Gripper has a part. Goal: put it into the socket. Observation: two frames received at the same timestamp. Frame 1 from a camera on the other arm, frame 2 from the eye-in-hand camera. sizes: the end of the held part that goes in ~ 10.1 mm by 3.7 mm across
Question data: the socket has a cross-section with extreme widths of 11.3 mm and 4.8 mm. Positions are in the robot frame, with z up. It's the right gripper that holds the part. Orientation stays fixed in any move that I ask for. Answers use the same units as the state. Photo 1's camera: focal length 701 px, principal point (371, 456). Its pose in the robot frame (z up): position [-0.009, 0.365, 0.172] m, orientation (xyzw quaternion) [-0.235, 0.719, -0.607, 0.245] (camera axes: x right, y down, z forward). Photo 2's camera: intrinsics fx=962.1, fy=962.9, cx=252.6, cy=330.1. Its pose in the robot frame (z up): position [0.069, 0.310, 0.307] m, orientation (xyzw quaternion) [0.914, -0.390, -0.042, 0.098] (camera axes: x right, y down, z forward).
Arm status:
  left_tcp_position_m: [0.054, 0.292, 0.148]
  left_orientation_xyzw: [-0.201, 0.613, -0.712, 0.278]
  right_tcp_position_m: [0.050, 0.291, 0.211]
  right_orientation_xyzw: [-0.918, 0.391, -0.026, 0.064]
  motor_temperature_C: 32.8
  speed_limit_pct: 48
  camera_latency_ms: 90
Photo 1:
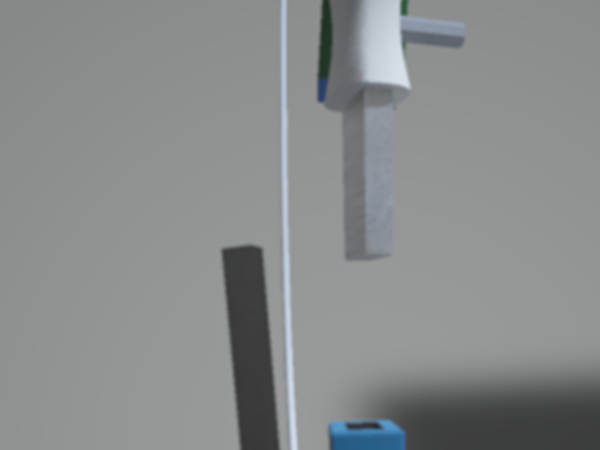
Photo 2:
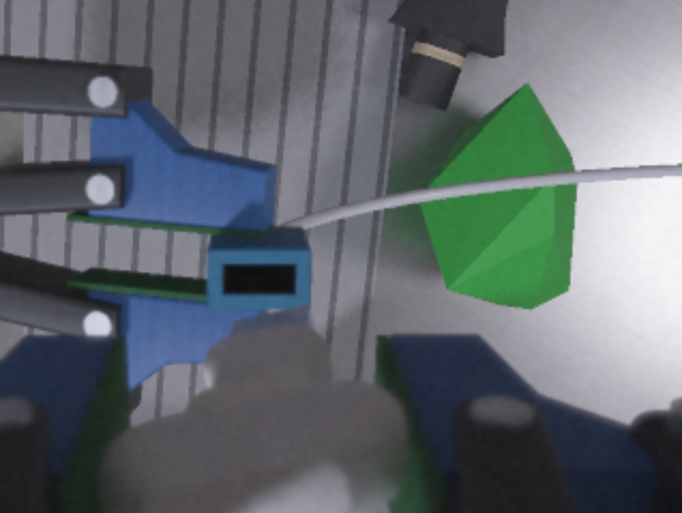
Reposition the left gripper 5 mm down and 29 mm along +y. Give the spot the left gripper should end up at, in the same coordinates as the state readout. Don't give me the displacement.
[0.054, 0.321, 0.143]

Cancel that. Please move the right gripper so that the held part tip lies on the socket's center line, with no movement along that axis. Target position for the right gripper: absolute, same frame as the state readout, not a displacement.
[0.050, 0.293, 0.211]
